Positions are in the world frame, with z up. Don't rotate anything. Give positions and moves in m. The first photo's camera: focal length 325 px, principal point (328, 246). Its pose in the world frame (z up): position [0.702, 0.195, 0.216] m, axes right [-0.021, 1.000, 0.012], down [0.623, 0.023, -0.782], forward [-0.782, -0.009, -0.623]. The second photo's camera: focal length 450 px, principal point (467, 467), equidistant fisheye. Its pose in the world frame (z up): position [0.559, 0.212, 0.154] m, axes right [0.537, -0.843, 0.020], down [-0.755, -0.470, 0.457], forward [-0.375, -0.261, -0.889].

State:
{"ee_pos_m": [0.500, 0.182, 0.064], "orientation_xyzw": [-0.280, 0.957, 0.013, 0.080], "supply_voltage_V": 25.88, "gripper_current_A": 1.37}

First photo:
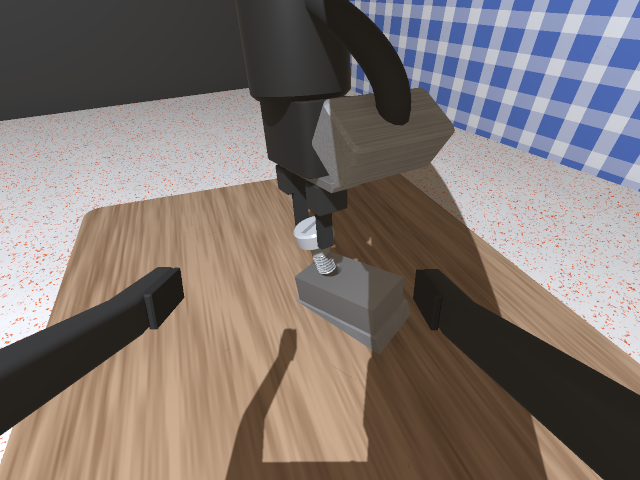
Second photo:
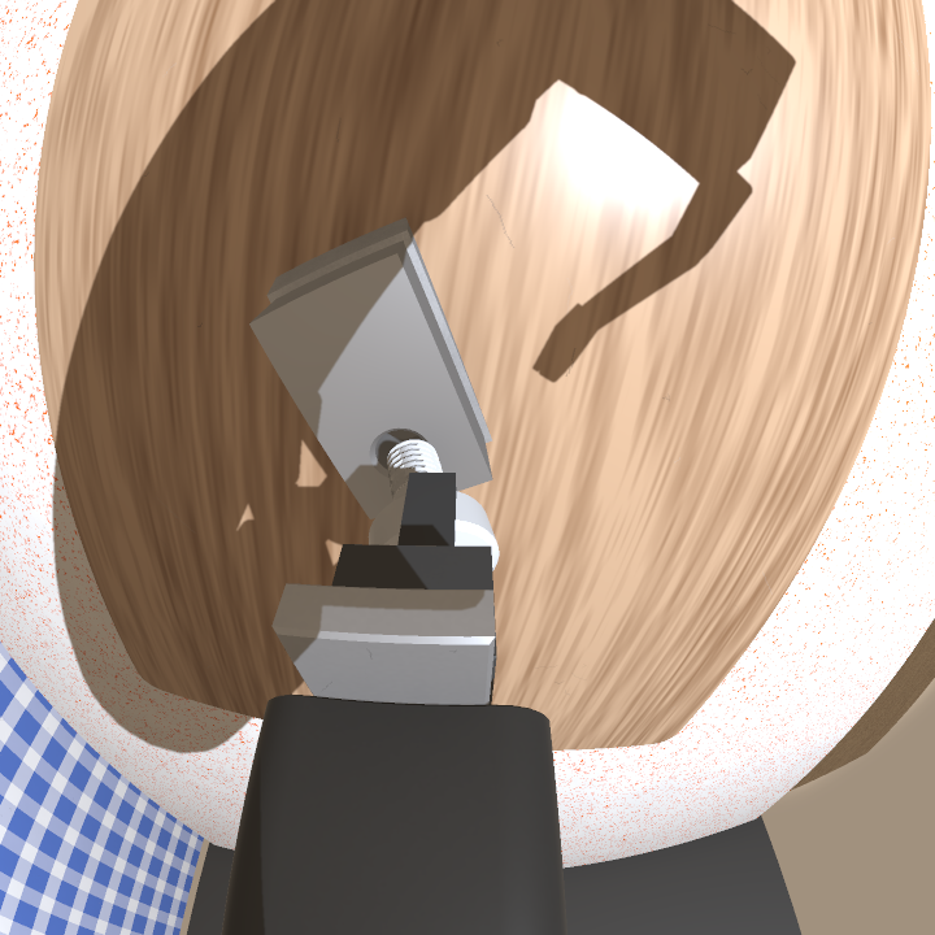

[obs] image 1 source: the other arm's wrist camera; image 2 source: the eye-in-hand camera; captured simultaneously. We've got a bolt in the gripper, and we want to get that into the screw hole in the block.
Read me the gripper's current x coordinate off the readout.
0.500
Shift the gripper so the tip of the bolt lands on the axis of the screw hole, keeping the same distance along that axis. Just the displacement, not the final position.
[-0.002, 0.003, 0.000]
